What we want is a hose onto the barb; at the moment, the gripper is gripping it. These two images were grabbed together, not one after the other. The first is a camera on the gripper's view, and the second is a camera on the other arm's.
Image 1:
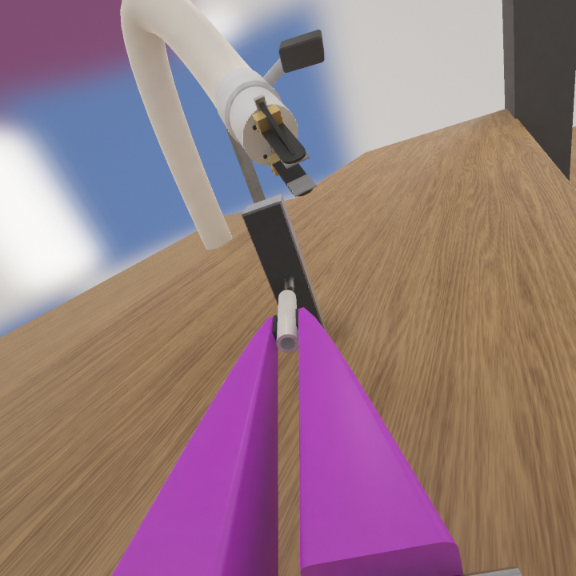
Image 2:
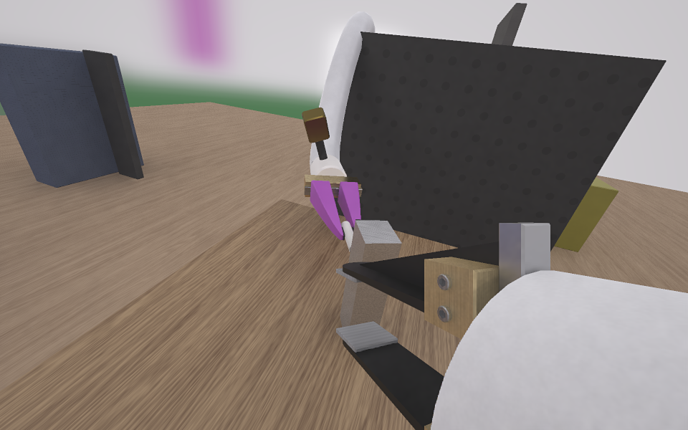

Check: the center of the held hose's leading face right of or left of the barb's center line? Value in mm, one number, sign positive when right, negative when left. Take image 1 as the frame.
-1.5

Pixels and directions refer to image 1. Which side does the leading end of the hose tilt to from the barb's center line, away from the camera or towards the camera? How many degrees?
towards, 1°

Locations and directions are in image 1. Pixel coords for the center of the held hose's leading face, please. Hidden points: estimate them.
(287, 297)

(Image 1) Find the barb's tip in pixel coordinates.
(289, 289)

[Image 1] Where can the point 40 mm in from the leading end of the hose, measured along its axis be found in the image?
(287, 332)

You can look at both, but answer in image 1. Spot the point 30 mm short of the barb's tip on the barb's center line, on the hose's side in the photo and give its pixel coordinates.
(289, 311)

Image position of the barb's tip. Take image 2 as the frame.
(355, 256)

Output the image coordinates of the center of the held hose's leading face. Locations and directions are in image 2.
(354, 249)

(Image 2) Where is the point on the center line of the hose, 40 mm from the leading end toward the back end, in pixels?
(346, 229)

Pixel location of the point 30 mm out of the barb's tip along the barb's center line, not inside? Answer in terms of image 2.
(349, 239)

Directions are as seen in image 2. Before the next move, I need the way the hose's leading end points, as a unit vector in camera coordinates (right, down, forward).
[0.18, 0.48, -0.86]

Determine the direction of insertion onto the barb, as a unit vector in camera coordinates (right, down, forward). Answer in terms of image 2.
[0.18, 0.49, -0.85]

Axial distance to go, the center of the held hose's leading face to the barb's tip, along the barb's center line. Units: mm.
11.5 mm

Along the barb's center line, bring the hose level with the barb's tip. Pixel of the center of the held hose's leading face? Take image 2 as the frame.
(356, 255)

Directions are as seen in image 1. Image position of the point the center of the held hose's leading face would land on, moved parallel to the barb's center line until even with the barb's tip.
(287, 289)

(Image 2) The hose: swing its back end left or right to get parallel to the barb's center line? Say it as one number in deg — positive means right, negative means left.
0
